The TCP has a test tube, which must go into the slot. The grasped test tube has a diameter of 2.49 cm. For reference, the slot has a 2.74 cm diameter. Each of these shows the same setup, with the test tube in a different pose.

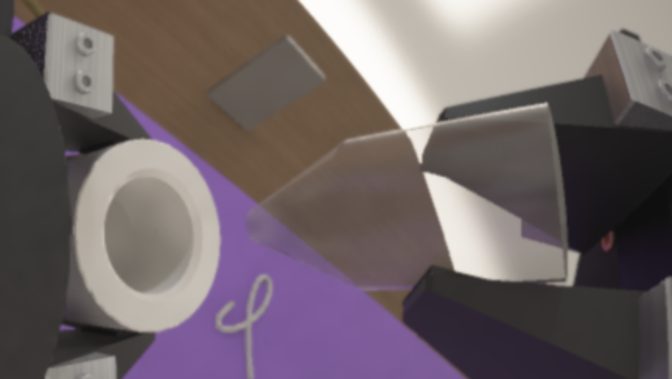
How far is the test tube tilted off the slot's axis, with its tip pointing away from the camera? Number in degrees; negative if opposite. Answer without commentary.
0
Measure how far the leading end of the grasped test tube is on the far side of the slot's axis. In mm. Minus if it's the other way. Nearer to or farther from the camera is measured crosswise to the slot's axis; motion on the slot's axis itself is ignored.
0.0
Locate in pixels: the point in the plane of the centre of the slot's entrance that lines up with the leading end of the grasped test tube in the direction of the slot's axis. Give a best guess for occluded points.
(156,234)

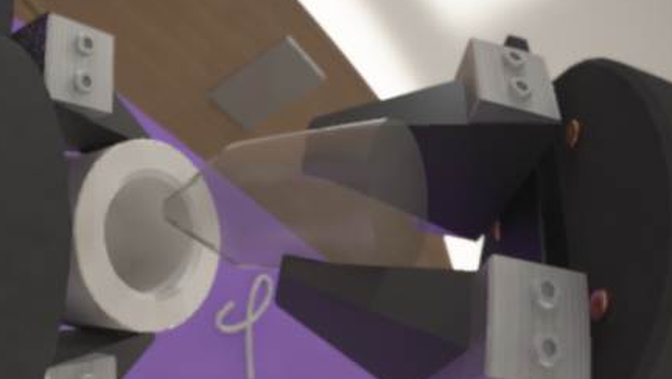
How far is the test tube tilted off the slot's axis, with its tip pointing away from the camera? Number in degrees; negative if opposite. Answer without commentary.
+2
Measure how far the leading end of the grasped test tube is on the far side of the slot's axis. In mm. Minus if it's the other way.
+3.3
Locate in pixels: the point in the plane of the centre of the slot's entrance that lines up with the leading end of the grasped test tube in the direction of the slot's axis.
(164,211)

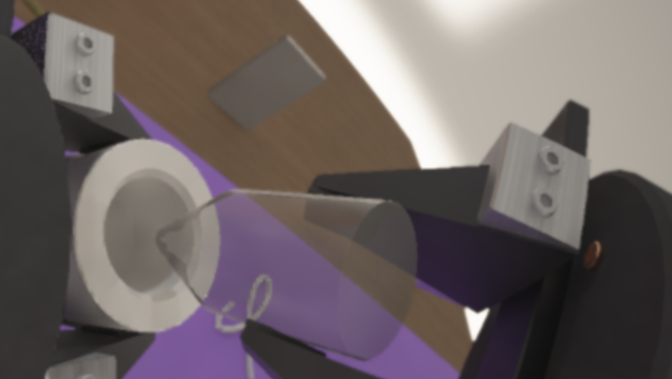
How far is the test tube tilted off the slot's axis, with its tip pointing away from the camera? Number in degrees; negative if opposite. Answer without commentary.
+7
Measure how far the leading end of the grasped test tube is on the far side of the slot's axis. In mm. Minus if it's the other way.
+1.7
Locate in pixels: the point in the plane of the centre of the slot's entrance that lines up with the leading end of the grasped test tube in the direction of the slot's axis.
(162,239)

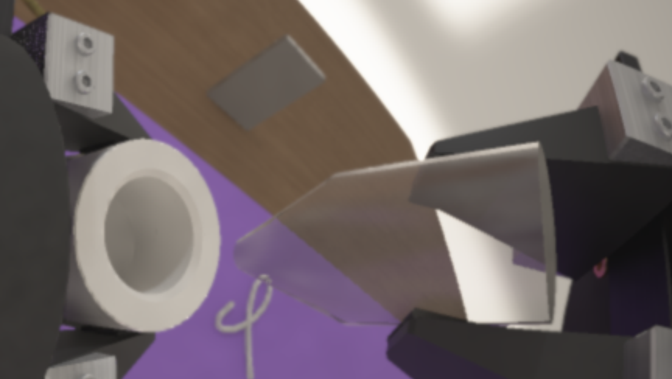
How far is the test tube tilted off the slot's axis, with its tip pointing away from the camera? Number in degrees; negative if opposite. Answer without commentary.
0
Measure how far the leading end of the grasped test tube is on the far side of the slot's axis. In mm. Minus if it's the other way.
-1.7
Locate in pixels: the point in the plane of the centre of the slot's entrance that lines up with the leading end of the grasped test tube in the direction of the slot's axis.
(152,259)

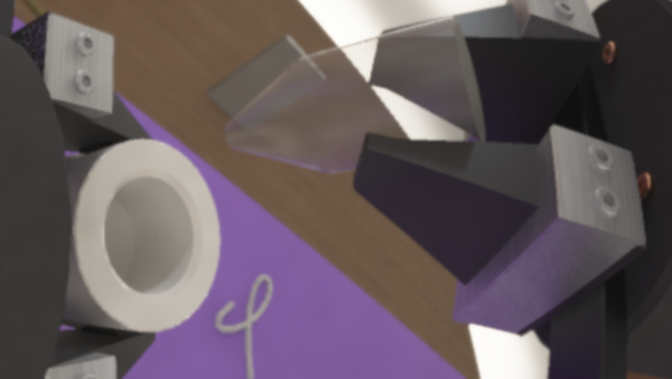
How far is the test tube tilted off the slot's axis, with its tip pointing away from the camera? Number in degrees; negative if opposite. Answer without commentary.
-5
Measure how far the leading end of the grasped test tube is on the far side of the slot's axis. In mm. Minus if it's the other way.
+16.4
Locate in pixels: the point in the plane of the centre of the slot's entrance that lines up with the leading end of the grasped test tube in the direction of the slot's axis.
(190,146)

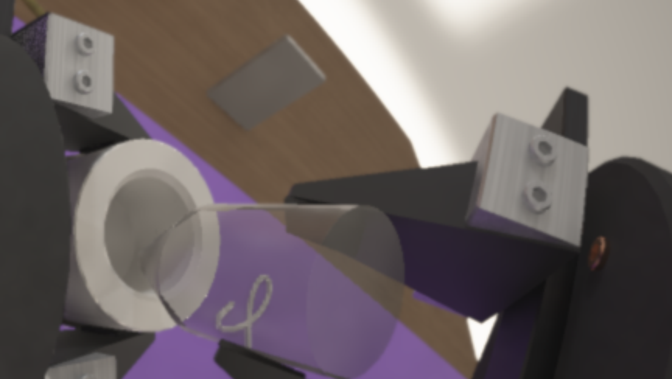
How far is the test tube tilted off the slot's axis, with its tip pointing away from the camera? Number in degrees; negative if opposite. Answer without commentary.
+9
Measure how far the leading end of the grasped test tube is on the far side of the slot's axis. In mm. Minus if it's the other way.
-3.7
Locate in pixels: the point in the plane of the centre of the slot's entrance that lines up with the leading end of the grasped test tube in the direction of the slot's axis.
(146,259)

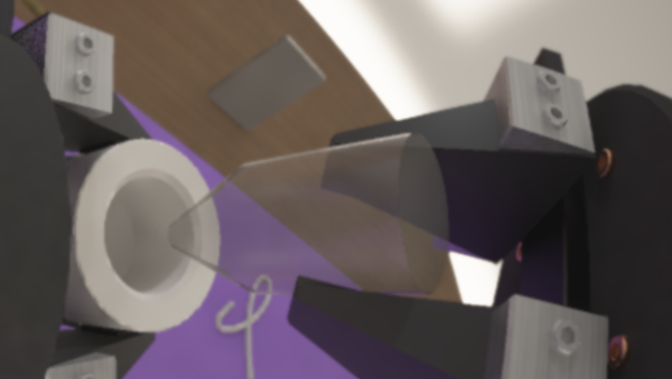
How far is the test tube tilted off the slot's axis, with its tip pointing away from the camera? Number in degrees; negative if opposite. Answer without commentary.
0
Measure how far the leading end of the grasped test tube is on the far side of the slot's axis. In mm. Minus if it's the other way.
0.0
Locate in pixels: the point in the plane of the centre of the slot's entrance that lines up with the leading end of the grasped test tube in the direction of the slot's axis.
(157,237)

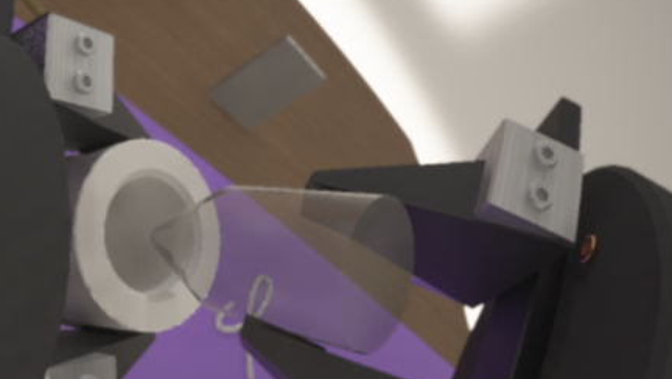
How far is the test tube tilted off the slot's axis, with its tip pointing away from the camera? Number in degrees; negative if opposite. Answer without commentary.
+5
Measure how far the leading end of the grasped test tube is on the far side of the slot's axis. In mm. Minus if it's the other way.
+0.9
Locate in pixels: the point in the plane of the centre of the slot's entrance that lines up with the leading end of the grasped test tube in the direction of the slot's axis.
(159,236)
